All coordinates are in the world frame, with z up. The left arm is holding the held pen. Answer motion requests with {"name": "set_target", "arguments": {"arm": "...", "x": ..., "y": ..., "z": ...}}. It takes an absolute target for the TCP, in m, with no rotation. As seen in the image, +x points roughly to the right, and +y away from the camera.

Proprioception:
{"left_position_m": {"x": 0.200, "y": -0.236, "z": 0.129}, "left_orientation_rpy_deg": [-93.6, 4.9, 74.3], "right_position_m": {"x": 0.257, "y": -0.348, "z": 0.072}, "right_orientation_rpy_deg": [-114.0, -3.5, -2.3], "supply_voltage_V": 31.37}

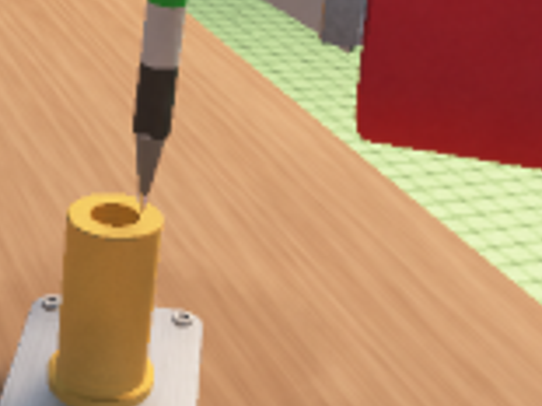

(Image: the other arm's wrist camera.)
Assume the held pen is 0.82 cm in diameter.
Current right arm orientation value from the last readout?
[-114.0, -3.5, -2.3]
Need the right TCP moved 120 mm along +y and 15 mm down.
{"name": "set_target", "arguments": {"arm": "right", "x": 0.257, "y": -0.228, "z": 0.057}}
